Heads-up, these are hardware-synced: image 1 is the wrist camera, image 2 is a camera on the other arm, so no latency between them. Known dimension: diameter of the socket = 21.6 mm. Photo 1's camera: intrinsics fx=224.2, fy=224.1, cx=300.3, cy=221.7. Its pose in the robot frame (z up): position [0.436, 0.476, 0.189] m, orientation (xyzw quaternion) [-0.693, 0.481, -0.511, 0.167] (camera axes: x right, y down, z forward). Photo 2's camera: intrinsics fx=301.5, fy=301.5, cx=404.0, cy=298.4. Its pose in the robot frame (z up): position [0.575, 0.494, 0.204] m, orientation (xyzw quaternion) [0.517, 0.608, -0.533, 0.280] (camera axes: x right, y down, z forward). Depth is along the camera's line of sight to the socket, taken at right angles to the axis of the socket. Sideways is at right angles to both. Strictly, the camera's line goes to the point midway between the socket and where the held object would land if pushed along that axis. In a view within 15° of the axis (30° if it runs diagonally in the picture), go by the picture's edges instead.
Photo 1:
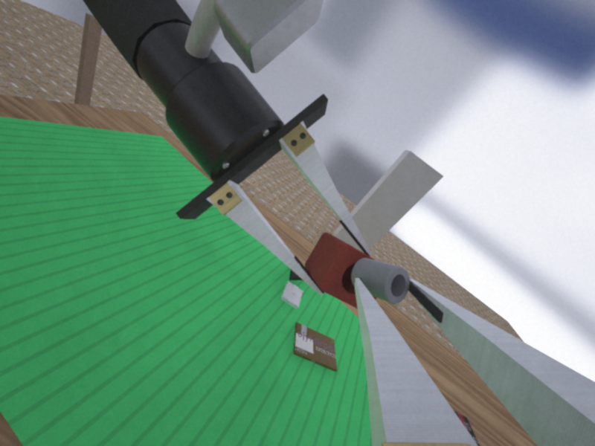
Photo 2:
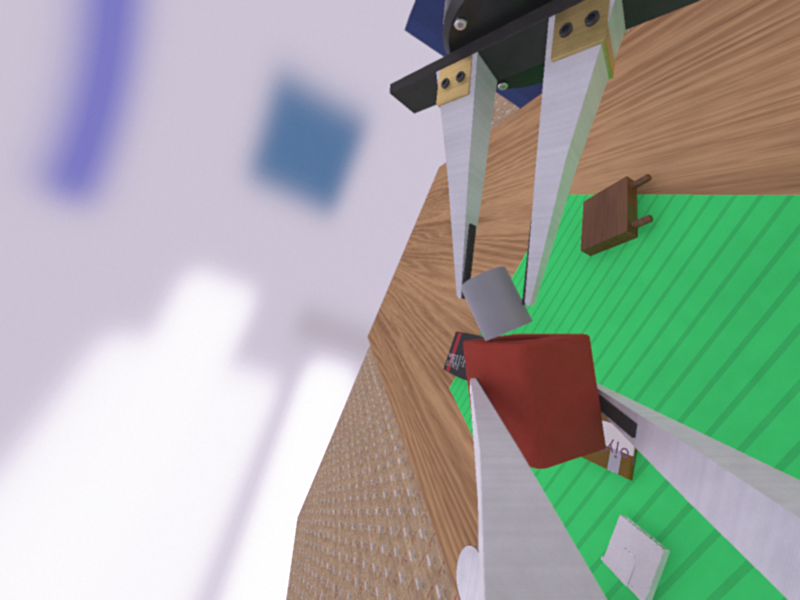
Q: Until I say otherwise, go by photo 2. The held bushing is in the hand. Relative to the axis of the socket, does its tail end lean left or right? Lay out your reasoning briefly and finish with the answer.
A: Leading end at (508, 331)
20 mm back along its center line: (488, 288)
If it were straight, that would be at (502, 284)
The difference has a component of 15.1 px left
At about 2.41 px/mm, that's 15.1 / 2.41 = 6.3 mm
Its tail end leans asin(6.3 / 20) = 18° that way, so its leading end points right
So: Left

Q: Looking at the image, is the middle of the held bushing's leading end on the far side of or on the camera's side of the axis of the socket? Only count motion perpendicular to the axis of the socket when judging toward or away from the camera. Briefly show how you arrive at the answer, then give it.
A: Photo 2: leading end at (508, 331), socket at (518, 337)
Photo 1: leading end at (363, 274), socket at (357, 279)
Let g be the gap along the axis, d the offset away from photo 2's camera, and s the offset to the right in photo 2
s ≈ -3.7 mm
In photo 2 it looks 3.1 mm out along the axis: 1.0 g + 0.09 d = 3.1
In photo 1 it looks 0.6 mm out along the axis: 0.57 g + 0.72 d - 0.4 s = 0.6
Solving: g = 3.5 mm, d = -4.0 mm
So: Camera's side

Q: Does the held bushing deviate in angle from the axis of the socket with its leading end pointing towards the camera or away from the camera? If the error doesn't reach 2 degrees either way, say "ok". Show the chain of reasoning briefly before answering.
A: If it were straight, the held bushing would be seen about 86° from end-on
It's seen about 89° from end-on
Its tail end leans 89 - 86 = 3° away from the camera, so its leading end points towards the camera
So: Towards

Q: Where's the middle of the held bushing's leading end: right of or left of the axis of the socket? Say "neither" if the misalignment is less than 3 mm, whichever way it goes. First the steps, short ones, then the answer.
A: Leading end at (508, 331), socket at (518, 337)
Gap along the axis ≈ 3.5 mm
Pushed straight in, it lands at (509, 339)
Its miss has a component of 9.1 px left
Scale that way ≈ 2.48 px/mm
Offset = 9.1 / 2.48 = 3.7 mm
So: Left

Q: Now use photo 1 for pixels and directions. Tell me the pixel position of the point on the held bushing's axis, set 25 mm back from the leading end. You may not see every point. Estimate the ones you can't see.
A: (397, 285)

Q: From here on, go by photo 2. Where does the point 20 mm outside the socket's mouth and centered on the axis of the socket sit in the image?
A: (512, 291)

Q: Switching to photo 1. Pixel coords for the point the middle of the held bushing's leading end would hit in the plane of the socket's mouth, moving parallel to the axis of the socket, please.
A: (361, 272)
